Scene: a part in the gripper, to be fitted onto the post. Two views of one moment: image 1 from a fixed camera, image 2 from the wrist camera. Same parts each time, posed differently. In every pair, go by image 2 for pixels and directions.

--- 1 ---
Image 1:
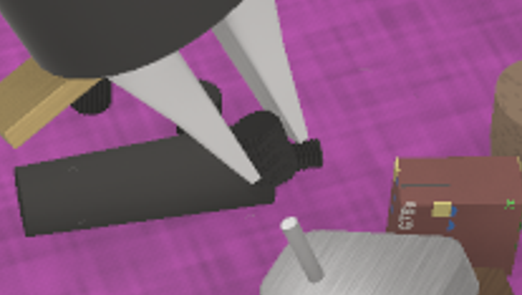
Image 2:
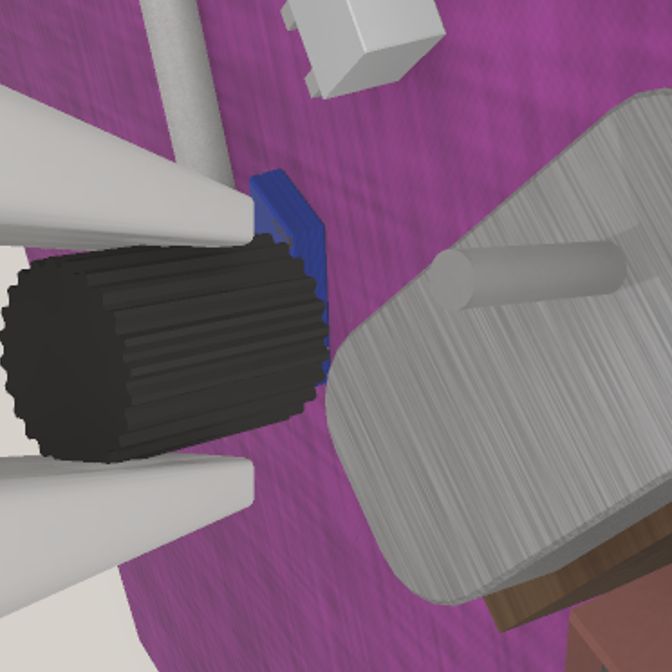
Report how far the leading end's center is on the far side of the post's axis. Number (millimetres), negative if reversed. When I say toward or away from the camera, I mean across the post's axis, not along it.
2.6
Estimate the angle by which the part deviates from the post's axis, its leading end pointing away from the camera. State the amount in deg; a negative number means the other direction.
1
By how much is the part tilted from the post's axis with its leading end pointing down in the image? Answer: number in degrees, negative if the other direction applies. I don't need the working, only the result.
-4

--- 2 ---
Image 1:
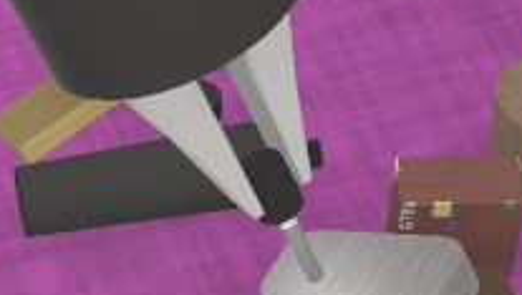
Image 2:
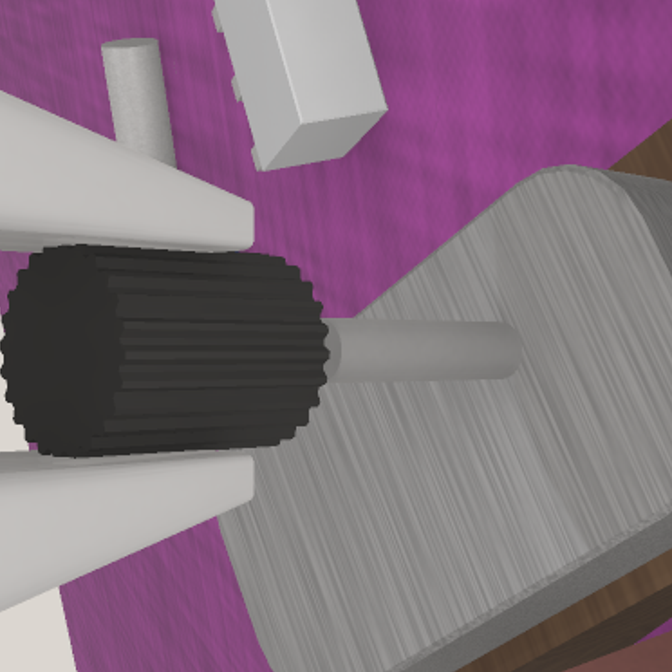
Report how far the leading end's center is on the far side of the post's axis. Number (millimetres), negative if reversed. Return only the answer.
-0.1
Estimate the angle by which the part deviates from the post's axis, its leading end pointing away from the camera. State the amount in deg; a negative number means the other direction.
0
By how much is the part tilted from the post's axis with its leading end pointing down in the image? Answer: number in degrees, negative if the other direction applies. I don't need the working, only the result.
0

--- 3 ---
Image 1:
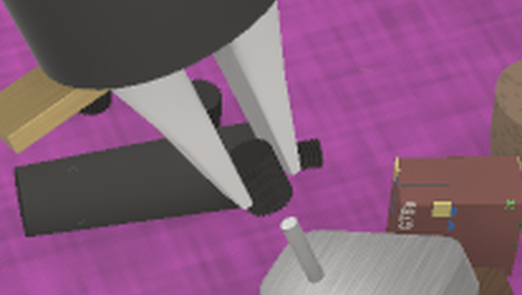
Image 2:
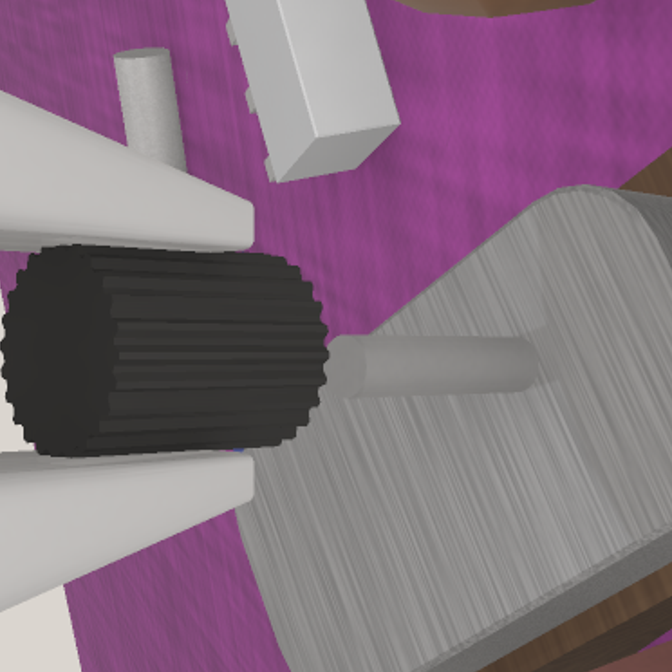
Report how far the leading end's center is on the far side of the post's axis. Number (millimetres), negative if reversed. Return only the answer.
-1.6
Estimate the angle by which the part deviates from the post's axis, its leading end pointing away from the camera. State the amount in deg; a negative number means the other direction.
-2
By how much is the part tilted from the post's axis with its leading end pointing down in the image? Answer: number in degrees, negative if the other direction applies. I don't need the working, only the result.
0
